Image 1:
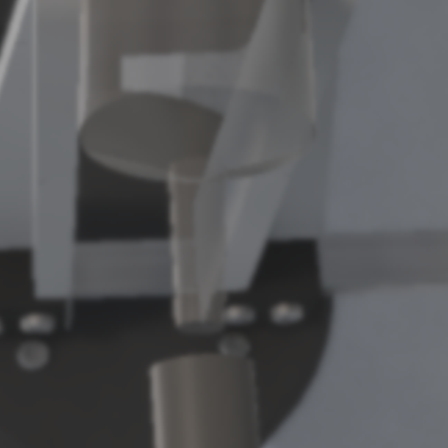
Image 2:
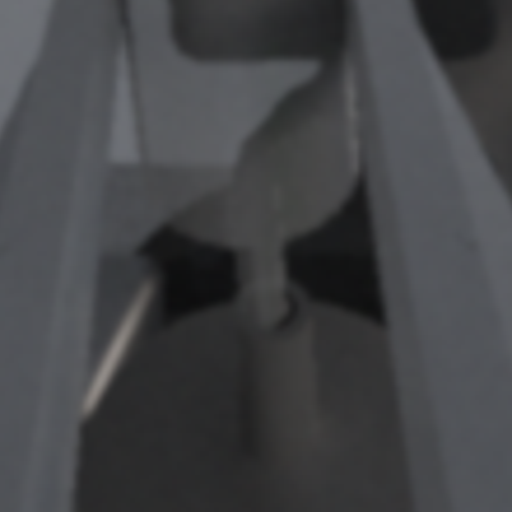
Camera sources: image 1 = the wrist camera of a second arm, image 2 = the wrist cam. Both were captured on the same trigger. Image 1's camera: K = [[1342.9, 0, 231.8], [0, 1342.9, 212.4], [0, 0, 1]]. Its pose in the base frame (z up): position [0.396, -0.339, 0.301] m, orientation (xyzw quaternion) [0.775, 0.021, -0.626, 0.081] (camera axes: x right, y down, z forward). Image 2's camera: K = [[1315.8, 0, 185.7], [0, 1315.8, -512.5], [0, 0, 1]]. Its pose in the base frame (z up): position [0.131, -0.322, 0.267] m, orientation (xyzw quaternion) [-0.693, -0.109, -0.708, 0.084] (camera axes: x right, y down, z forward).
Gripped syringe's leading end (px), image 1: (200, 327)
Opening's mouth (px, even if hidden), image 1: (202, 366)
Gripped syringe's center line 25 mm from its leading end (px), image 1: (196, 68)
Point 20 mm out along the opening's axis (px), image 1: (186, 141)
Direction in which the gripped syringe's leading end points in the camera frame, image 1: [0.02, 0.94, -0.35]
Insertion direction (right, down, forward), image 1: [0.08, 0.94, -0.33]
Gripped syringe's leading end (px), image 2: (265, 311)
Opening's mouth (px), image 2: (272, 308)
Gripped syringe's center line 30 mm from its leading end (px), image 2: (238, 55)
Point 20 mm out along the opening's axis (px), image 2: (266, 145)
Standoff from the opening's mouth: 4.7 mm
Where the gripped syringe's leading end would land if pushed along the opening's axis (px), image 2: (267, 349)
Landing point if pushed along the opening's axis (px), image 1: (204, 380)
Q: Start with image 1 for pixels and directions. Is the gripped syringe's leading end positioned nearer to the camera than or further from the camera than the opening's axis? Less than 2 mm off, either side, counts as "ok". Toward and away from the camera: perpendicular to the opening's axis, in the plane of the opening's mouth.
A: Further
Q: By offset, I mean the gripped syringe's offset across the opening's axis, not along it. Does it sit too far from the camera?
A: Yes.
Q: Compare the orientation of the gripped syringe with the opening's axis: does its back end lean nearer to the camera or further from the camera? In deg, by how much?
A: Further, 1°
